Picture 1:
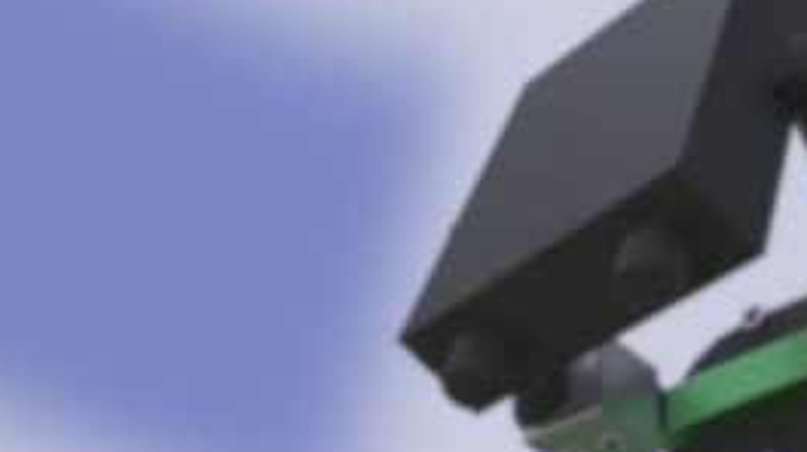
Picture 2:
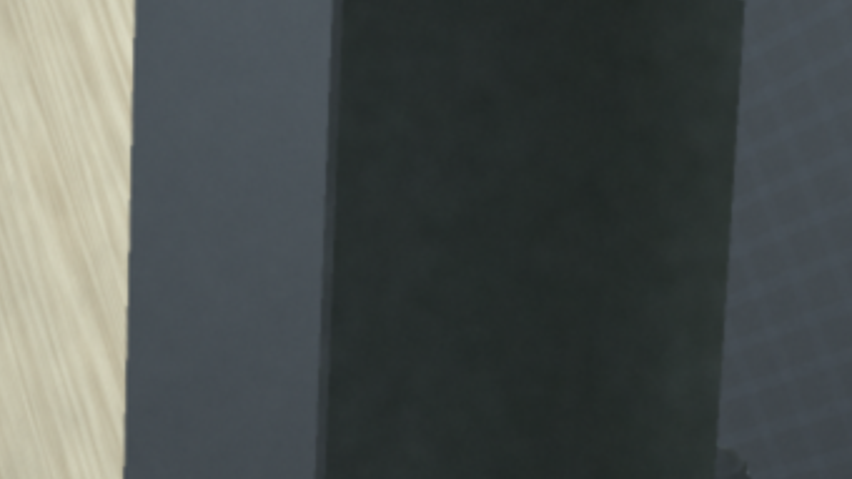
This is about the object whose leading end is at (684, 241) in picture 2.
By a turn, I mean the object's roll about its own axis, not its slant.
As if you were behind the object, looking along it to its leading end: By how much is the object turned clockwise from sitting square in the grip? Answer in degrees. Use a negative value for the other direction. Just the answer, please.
5

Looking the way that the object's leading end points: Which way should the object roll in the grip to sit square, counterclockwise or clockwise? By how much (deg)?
Counterclockwise, 5 deg

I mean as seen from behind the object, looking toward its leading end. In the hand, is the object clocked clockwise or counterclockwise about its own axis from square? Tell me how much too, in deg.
Clockwise, 5 deg

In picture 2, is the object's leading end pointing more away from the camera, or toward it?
Away
